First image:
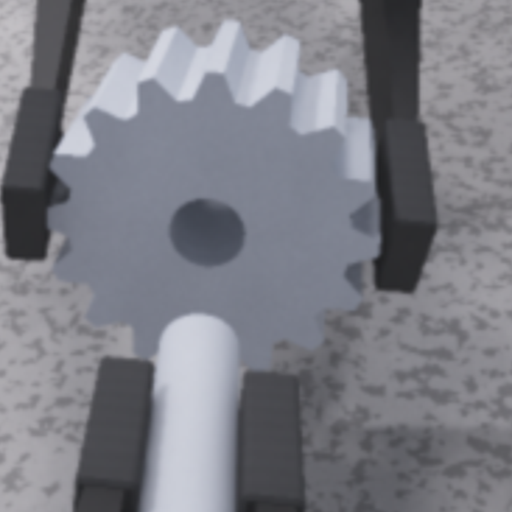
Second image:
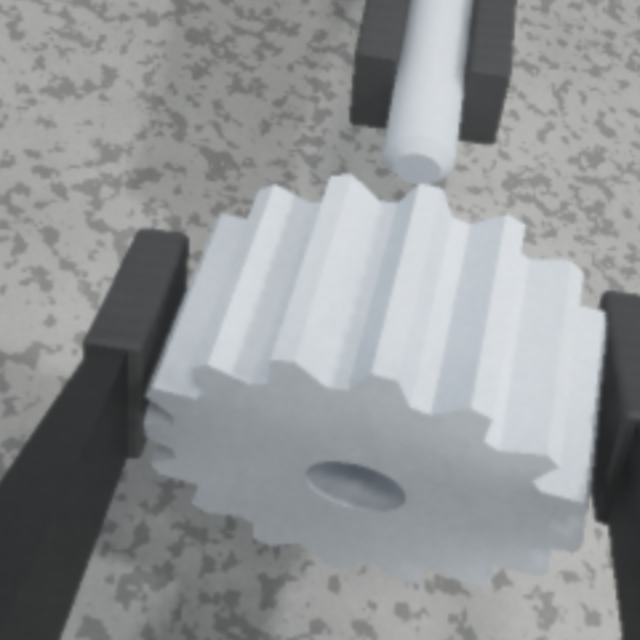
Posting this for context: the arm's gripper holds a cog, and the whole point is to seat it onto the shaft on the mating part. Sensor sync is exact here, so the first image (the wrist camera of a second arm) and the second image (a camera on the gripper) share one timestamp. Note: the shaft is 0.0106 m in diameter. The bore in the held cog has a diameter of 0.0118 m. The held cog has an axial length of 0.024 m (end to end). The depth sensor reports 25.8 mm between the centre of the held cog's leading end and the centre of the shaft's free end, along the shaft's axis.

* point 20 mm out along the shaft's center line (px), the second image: [400, 284]
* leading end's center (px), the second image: [398, 311]
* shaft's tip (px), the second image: [417, 169]
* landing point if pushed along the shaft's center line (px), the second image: [420, 157]
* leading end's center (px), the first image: [207, 233]
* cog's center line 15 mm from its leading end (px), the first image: [218, 190]
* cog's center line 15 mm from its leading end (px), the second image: [372, 416]
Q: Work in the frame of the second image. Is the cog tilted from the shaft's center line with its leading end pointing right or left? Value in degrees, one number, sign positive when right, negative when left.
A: 5
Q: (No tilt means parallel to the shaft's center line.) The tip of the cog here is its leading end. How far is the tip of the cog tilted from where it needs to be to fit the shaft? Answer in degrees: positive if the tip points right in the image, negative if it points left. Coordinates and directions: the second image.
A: +5°
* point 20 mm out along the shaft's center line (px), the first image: [205, 267]
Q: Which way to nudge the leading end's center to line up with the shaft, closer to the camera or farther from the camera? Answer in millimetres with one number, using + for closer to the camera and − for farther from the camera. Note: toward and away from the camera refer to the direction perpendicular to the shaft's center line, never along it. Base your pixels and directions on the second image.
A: -2.6
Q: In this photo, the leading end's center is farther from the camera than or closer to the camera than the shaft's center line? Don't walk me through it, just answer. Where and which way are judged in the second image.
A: closer
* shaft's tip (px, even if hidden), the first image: [199, 341]
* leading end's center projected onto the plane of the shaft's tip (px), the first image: [200, 324]
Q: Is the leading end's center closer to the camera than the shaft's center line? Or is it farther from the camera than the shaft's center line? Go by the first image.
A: closer
